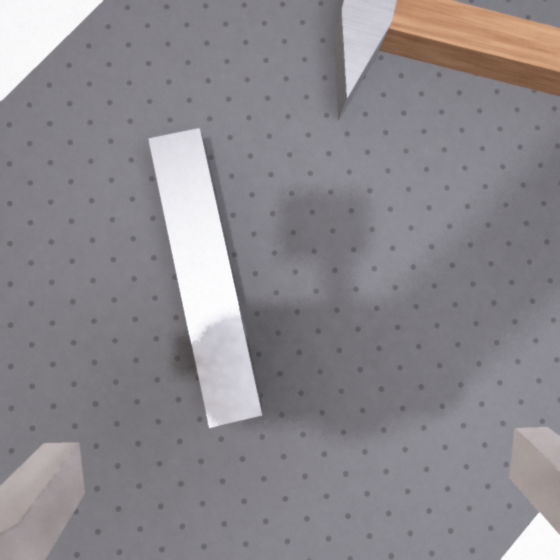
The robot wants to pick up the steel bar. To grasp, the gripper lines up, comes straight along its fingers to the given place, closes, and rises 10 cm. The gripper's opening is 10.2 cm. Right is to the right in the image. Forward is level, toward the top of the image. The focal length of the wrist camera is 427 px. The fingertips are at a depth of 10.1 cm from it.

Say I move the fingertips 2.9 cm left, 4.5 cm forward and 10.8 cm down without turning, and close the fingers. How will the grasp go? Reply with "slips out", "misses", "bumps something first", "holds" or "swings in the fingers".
holds
